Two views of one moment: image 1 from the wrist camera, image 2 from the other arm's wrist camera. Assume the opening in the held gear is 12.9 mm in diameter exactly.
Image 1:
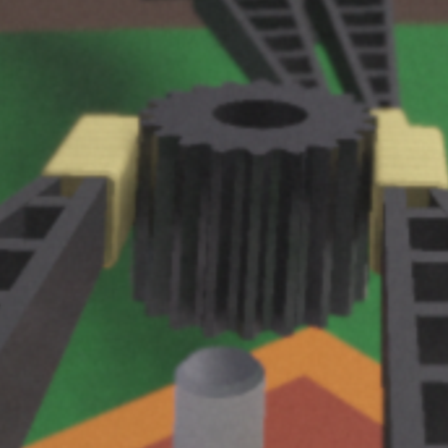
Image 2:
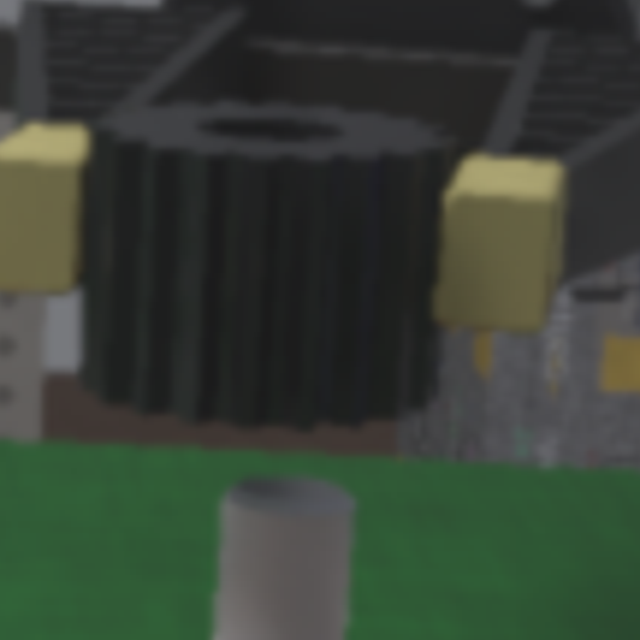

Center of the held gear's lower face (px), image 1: (250, 282)
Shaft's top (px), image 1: (221, 365)
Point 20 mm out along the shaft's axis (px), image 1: (227, 217)
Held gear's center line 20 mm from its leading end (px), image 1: (259, 135)
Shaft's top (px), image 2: (289, 488)
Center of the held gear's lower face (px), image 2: (257, 387)
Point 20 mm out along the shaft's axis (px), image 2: (305, 268)
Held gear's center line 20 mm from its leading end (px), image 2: (268, 162)
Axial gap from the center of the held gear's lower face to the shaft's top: 9.6 mm
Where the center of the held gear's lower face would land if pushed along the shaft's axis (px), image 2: (249, 493)
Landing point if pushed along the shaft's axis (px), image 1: (248, 352)
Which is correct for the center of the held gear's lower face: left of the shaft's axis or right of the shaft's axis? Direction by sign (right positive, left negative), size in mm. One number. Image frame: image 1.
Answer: 3.5
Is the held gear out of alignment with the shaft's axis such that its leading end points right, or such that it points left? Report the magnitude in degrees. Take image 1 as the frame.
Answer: Left, 1°
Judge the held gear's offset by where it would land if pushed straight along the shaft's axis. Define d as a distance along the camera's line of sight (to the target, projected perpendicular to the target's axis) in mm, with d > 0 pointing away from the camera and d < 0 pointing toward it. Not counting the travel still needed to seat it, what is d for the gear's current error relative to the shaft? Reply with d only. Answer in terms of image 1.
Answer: 3.2
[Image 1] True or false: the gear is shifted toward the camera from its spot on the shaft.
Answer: False
